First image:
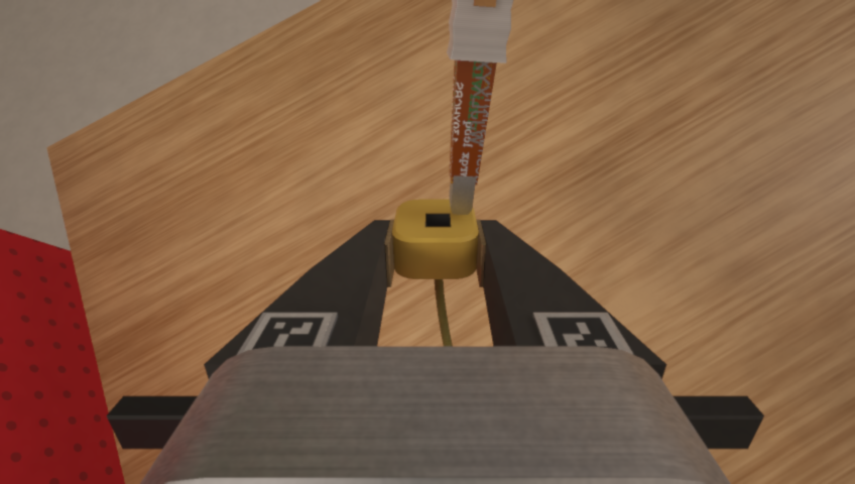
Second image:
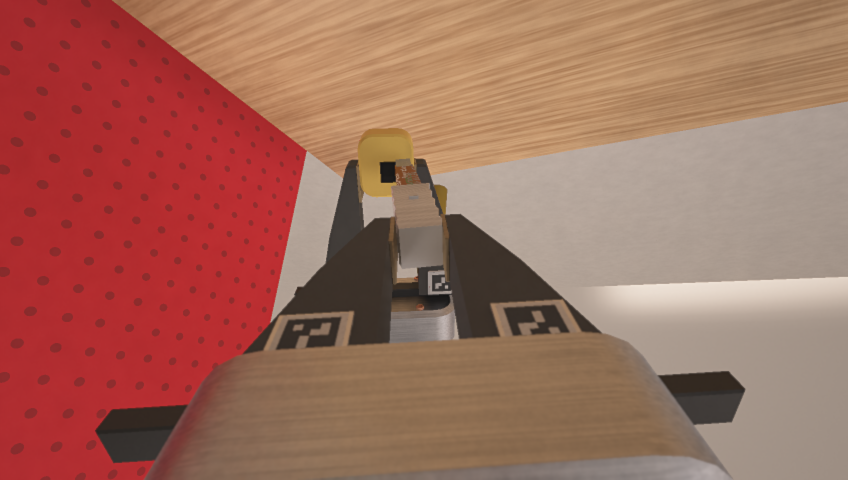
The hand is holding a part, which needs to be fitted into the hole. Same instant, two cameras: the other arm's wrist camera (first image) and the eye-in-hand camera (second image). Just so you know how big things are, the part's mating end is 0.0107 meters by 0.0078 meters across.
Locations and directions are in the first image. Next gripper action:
Swing the part's rear end 4° left, pivoting on its tip. Shift the part 8 mm left and 4 mm closer to the camera. Then push it straight in.

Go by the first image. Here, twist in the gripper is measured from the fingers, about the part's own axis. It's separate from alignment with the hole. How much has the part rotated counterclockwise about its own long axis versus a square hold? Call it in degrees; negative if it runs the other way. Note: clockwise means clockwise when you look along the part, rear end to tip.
0

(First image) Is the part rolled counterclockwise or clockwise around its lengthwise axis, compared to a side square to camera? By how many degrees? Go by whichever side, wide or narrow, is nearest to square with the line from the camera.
counterclockwise, 7°
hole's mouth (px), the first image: [437, 220]
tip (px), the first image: [459, 210]
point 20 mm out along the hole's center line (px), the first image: [438, 167]
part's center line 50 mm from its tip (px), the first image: [474, 64]
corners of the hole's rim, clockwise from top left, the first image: [425, 213], [450, 213], [451, 227], [424, 227]
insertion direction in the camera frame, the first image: [0.00, 0.87, 0.49]
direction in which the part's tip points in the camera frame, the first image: [-0.06, 0.86, 0.51]
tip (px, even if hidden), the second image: [402, 166]
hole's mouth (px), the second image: [388, 172]
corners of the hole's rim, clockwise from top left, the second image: [379, 161], [396, 161], [397, 182], [380, 183]
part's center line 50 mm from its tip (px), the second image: [410, 201]
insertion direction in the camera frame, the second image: [-0.07, -0.46, 0.89]
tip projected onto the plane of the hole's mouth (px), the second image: [402, 165]
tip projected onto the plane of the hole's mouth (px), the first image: [459, 215]

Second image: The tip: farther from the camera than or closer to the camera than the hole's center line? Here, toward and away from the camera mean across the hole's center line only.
closer

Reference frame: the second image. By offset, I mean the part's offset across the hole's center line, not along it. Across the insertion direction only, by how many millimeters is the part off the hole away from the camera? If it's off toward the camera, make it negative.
-4 mm

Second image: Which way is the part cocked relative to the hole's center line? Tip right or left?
left

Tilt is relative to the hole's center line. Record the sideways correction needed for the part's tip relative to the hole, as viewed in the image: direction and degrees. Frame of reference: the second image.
Right, 4°
